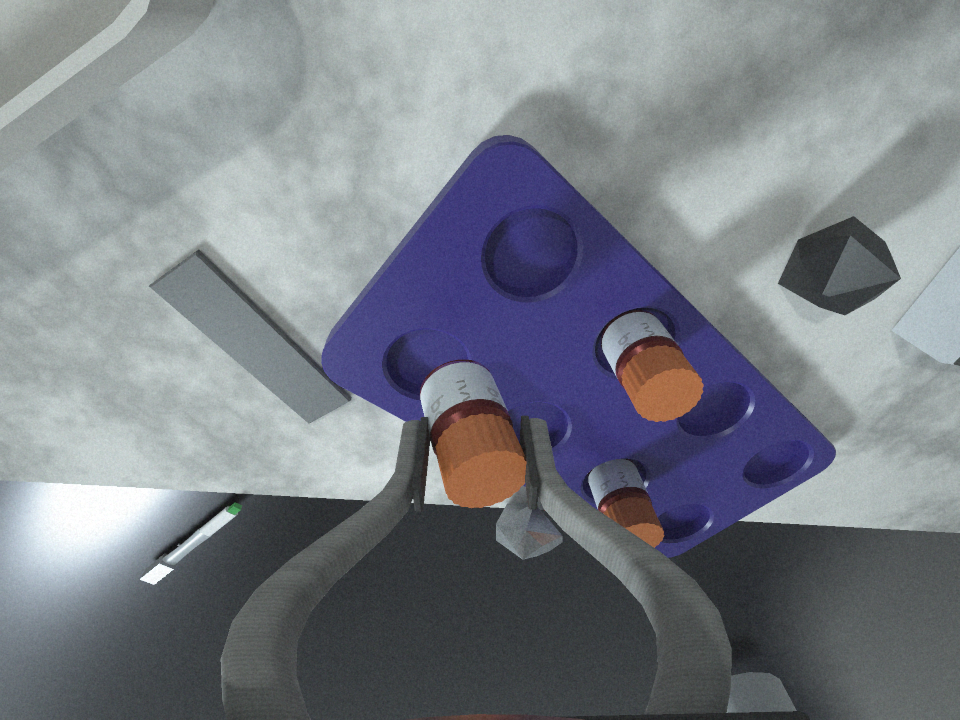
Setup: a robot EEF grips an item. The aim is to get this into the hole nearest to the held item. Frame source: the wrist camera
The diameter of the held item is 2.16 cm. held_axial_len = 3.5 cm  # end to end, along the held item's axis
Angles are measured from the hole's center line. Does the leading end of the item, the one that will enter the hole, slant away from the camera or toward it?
toward
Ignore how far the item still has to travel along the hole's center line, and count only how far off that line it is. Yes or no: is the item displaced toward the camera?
Yes
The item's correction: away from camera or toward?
Away from the camera.
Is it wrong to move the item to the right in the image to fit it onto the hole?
Yes
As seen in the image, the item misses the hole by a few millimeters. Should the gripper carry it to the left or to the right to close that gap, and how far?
To the left, 8.6 mm
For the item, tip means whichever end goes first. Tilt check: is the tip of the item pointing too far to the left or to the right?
left
